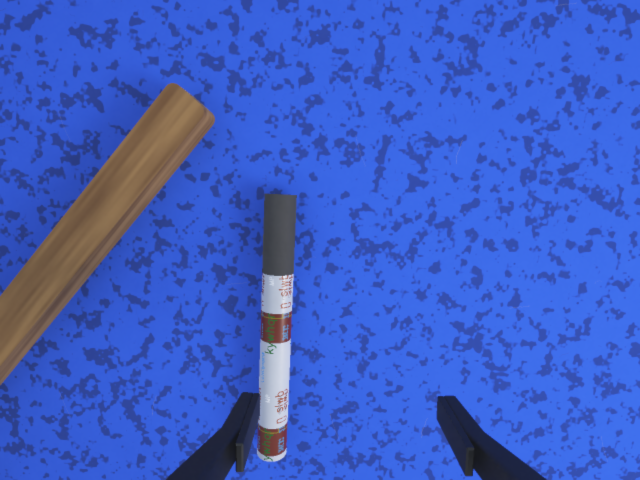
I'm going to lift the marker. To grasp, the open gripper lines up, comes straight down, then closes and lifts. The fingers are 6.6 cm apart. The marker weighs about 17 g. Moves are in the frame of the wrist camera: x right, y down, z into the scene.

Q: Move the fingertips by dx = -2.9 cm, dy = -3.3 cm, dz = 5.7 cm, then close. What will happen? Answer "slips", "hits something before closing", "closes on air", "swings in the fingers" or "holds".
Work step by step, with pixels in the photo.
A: Open fingertips: (222, 294) and (347, 296)
Their height above the table: 0.5 cm
Way in: clear.
The fingers overlap it by 1.1 cm from their tips.
Width at the pads: 1.6 cm
Once gripped, the pads press on it head-on.
Weight: about 17 g
Center of mass: (276, 327), 1.7 cm horizontally from the middle of where it's gripped
The pads can hold that.
Answer: holds
